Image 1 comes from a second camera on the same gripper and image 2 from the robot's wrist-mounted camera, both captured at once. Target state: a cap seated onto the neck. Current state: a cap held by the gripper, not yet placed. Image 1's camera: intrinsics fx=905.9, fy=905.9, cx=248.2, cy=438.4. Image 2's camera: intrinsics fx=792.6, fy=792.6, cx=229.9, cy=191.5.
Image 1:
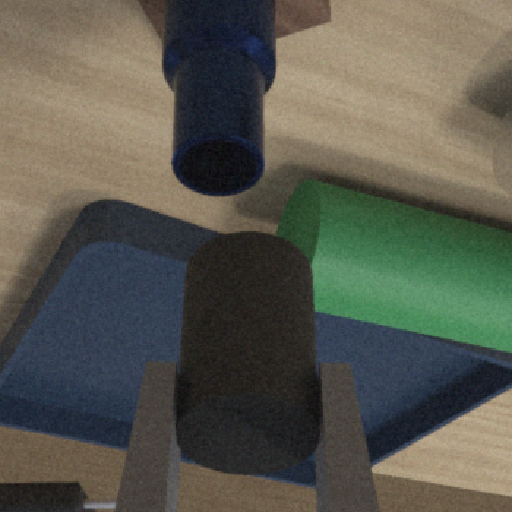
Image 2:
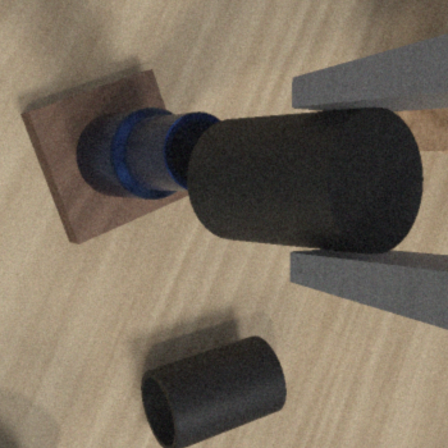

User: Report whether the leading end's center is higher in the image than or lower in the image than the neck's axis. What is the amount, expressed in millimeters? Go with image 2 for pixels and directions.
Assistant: 4.7 mm lower
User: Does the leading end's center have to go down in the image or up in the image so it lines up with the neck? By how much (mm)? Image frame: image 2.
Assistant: 4.7 mm up
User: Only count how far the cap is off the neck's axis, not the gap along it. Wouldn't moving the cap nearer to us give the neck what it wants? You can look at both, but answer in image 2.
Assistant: No
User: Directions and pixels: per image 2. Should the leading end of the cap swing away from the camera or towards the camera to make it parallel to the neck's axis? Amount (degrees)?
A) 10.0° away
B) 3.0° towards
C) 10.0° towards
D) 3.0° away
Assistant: A
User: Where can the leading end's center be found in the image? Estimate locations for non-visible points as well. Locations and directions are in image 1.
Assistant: (248,277)
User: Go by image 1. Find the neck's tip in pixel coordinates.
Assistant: (218,167)
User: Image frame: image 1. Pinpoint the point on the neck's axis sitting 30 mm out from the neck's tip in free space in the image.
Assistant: (216,332)
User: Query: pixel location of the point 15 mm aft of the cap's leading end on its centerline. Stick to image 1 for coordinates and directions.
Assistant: (248,353)
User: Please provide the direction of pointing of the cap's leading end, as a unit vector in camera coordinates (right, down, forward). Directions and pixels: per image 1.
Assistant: [0.00, -0.83, 0.56]
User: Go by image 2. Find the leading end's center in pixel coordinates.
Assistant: (234,179)
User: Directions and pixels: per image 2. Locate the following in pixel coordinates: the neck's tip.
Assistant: (200,151)
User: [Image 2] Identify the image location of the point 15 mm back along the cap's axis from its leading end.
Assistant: (300,180)
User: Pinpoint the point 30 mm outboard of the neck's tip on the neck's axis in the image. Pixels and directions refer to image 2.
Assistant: (293,148)
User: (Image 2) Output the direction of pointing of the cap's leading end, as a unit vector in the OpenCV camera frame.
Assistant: [-0.64, -0.02, 0.77]
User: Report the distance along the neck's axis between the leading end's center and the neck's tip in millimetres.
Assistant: 18.3 mm
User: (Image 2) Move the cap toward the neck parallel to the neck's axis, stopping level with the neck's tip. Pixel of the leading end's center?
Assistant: (183,177)
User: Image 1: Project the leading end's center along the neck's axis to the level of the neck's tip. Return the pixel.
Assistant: (248,181)
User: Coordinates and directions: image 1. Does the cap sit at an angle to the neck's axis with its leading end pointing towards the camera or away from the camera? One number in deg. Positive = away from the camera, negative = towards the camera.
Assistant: 10.0
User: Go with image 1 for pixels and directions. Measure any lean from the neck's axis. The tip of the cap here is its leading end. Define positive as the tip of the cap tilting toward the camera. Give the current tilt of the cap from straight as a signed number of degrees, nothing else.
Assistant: -10.0
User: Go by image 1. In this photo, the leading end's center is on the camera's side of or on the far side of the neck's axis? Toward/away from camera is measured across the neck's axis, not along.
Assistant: far side
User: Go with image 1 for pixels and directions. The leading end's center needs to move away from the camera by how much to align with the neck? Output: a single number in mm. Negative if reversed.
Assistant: -3.2
